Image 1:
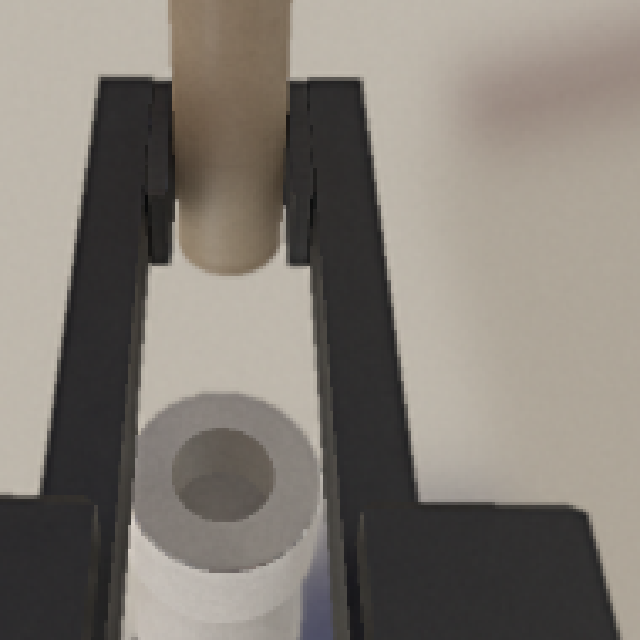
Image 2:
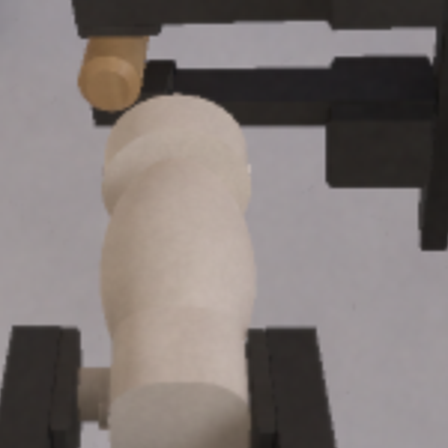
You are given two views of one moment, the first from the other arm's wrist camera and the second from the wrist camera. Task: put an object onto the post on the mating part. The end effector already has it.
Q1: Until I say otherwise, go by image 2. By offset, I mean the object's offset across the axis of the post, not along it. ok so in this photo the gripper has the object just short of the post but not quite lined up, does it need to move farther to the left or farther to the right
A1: farther to the left

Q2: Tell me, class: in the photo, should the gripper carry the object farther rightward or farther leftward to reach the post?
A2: It should carry it farther leftward.

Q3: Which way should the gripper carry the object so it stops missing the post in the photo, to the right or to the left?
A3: It should carry it to the left.

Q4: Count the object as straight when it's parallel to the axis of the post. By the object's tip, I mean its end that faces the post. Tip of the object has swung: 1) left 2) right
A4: 1

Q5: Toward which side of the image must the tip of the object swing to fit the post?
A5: Right

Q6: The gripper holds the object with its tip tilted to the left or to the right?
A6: The tip is tilted to the left.

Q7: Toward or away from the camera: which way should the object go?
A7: Away from the camera

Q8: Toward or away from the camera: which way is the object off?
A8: Toward the camera

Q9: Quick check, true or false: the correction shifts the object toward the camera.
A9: False

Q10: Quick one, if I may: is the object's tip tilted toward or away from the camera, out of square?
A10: Away

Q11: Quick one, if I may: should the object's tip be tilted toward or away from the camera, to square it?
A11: Toward
